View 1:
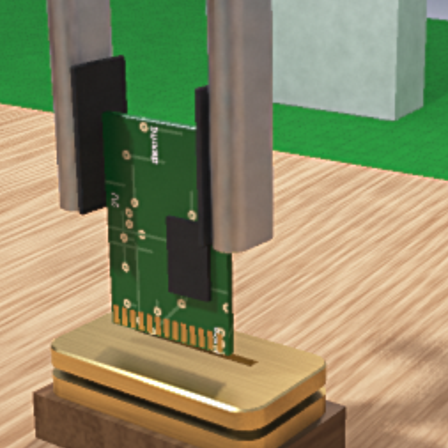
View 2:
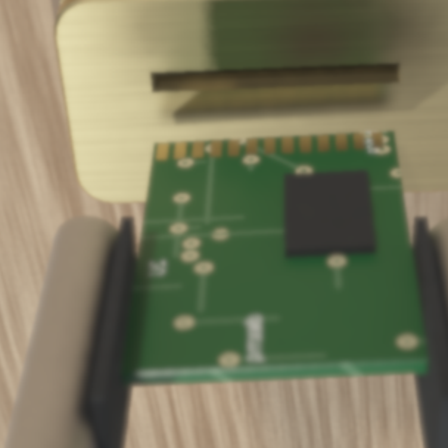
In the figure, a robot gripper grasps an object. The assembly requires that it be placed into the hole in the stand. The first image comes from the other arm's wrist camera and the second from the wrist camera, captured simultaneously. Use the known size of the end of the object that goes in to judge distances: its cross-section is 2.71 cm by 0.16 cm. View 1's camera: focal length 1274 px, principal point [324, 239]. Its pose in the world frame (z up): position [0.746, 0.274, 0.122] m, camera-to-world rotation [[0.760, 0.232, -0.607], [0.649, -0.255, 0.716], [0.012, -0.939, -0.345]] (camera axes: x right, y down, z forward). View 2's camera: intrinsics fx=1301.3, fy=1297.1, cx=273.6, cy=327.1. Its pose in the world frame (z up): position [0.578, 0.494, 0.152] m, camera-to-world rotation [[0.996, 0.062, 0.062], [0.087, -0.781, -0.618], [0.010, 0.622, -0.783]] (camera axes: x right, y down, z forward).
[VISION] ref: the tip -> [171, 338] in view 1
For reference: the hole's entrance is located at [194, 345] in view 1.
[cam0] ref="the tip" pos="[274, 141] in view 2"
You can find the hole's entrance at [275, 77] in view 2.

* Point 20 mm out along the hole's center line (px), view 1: [192, 246]
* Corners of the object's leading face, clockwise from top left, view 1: [112, 323], [118, 321], [233, 353], [228, 356]
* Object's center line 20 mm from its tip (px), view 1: [168, 235]
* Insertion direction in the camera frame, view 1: [-0.01, 0.94, 0.34]
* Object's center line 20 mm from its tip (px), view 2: [274, 241]
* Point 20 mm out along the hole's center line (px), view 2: [277, 171]
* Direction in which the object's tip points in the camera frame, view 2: [0.00, -0.62, 0.79]
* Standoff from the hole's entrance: 4 mm
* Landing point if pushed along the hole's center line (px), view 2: [273, 125]
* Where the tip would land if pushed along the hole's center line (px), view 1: [172, 356]

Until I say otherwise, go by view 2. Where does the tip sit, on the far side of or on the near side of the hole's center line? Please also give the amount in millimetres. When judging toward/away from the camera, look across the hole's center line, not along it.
6 mm to the far side

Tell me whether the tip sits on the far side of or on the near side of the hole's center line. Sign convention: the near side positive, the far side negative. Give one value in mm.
-6

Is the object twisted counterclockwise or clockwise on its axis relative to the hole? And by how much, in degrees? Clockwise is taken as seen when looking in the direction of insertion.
1° counterclockwise

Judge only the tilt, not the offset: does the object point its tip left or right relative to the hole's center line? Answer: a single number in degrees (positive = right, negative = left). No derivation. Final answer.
1

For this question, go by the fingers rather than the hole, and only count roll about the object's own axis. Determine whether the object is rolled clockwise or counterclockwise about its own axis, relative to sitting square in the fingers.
Counterclockwise
